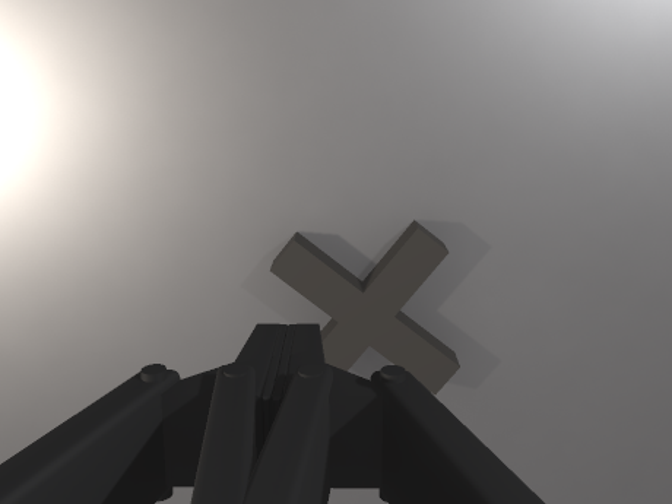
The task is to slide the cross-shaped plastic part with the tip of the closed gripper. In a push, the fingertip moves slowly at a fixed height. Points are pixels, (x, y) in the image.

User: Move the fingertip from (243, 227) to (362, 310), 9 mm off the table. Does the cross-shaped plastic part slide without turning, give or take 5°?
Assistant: Yes.
